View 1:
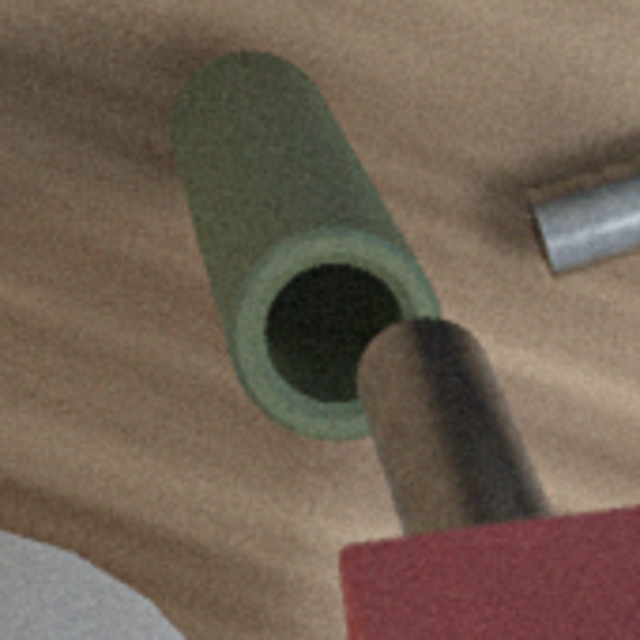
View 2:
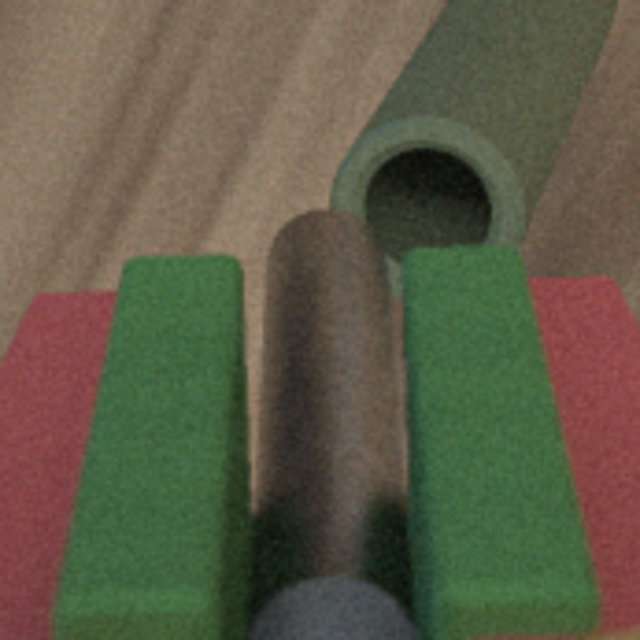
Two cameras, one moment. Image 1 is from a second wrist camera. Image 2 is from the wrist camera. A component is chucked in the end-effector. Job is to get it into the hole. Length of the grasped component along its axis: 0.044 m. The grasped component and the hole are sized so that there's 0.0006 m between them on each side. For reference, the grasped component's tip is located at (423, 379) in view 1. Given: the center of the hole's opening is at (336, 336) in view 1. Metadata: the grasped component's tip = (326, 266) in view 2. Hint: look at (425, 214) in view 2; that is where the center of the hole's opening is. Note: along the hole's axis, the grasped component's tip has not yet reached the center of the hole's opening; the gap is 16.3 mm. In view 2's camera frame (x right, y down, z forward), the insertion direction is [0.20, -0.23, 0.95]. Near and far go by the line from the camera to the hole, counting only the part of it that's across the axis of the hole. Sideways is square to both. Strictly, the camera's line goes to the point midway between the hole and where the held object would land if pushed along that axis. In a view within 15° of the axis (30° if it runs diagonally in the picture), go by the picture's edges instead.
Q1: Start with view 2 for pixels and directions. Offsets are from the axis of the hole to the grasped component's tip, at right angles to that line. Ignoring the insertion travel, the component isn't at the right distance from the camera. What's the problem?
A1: It's too close to the camera.

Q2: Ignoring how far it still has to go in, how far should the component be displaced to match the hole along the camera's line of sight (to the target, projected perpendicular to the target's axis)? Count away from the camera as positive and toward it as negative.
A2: +1.0 mm

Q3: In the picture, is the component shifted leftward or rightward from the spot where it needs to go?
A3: It's shifted leftward.
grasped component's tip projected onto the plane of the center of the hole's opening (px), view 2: (384, 171)
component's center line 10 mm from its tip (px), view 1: (466, 492)
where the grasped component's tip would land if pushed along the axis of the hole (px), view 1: (377, 287)
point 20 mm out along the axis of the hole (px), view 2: (358, 338)

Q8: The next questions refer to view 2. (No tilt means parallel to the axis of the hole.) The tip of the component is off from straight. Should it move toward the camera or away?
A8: toward

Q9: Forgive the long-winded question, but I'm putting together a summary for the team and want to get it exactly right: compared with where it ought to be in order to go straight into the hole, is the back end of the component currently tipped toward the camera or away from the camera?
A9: Toward
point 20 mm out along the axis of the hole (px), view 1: (389, 460)

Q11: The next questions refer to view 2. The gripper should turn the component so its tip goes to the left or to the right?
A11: So the tip goes to the right.

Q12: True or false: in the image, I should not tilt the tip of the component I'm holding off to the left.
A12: True
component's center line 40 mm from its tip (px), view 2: (331, 611)
